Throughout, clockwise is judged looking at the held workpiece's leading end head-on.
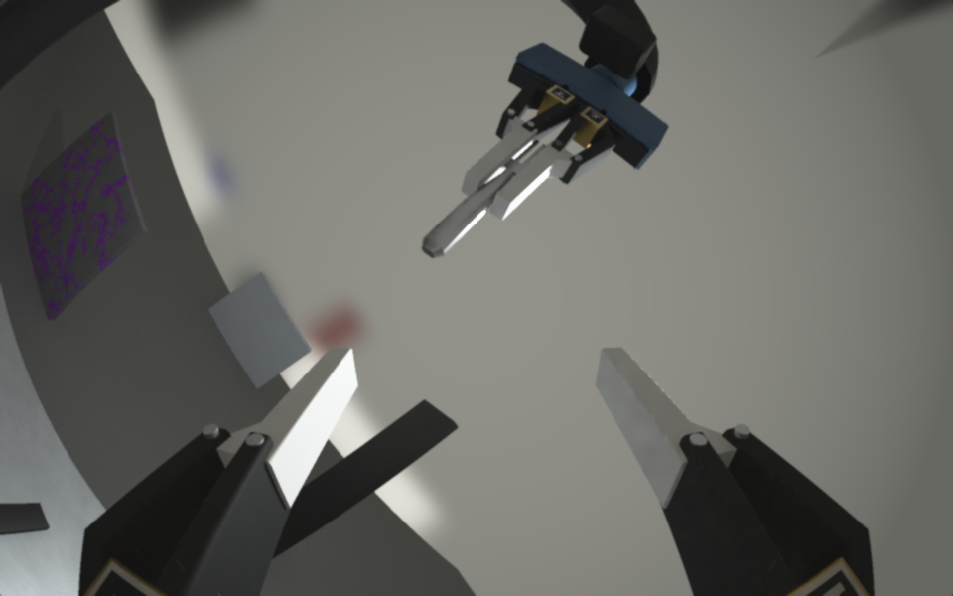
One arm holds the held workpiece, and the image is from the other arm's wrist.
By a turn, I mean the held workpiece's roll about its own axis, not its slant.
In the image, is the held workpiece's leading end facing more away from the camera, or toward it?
toward
